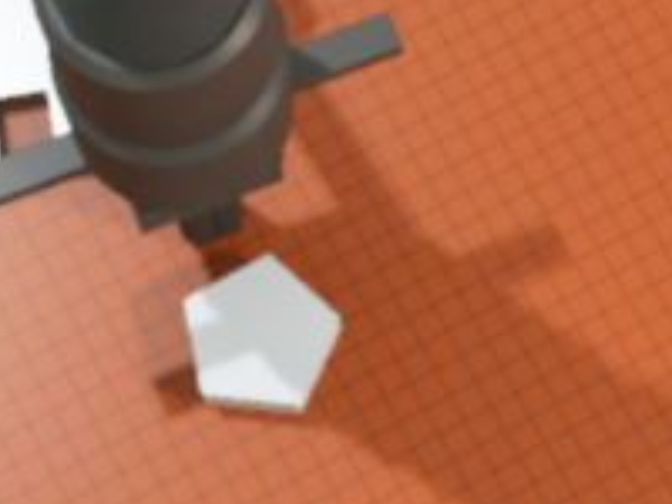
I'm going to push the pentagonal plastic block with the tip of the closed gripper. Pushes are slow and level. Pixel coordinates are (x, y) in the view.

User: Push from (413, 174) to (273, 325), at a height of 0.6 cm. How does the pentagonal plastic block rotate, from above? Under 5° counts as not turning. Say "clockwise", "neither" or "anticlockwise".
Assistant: neither
